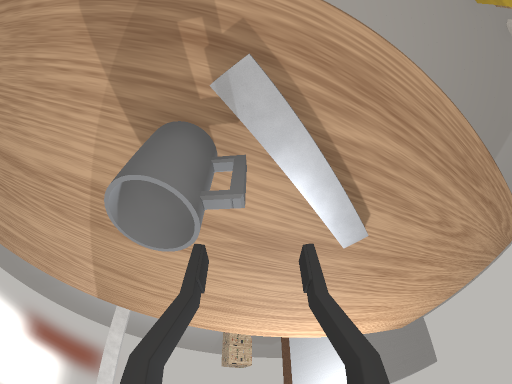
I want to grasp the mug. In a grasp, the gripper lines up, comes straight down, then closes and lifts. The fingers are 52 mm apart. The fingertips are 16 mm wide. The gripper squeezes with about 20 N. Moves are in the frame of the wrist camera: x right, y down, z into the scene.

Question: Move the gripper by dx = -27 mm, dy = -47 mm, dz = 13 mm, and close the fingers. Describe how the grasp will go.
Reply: A finger hits the mug on the way in.
